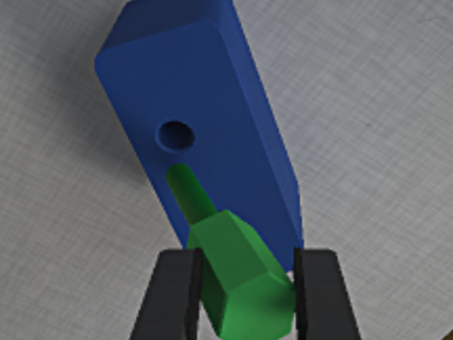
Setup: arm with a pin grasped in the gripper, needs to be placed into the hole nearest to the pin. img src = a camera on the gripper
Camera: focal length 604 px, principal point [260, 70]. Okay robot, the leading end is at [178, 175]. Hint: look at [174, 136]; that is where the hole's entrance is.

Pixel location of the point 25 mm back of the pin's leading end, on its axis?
[200, 213]
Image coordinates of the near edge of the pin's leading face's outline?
[180, 163]
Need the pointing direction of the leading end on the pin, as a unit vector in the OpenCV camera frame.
[-0.35, -0.22, 0.91]
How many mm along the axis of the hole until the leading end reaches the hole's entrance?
4.2 mm
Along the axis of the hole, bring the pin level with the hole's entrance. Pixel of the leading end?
[180, 167]
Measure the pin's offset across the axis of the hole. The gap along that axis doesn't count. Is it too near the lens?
No
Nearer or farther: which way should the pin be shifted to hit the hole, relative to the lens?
Nearer
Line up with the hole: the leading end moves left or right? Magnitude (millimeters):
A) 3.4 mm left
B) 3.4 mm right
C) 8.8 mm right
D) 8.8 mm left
A
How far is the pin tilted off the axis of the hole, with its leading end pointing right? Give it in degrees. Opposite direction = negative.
-16.7
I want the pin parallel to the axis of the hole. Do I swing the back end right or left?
Left
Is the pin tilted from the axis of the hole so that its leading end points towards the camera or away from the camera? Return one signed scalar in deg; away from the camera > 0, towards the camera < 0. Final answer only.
17.4
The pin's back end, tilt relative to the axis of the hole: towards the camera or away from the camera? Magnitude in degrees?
Towards, 17.4°
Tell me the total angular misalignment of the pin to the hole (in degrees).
24.0°
